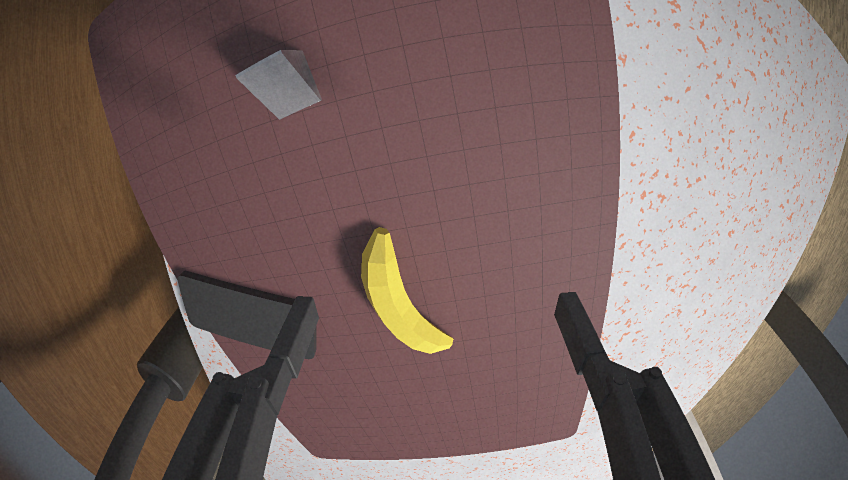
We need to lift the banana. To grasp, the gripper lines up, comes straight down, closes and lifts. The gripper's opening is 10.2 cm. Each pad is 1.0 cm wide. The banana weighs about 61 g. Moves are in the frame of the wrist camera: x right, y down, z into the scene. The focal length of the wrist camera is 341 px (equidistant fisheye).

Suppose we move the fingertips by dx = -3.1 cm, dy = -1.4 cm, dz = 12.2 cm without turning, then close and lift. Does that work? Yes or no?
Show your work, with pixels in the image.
Open fingertips: (325, 259) and (456, 257)
Their height above the table: 0.4 cm
Way in: clear.
The fingers overlap it by 2.1 cm from their tips.
Width at the pads: 2.8 cm
Once gripped, the pads press on it about 10° from head-on.
Weight: about 61 g
Center of mass: (400, 306), 4.3 cm horizontally from the middle of where it's gripped
The pads can hold that.
Answer: Yes

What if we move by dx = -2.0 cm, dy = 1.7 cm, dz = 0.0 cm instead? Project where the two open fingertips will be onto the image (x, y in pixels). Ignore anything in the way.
(278, 342) and (510, 345)

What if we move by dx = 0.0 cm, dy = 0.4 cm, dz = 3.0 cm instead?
(333, 304) and (533, 301)

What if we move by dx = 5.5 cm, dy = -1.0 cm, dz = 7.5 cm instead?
(438, 270) and (588, 265)

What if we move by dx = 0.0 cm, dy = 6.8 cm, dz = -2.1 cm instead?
(316, 466) and (556, 464)

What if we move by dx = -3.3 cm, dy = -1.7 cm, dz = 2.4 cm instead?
(271, 263) and (473, 261)

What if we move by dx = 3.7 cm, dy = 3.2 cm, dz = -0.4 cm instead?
(402, 384) and (624, 367)

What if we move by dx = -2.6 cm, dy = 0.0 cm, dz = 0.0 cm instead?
(263, 304) and (498, 306)
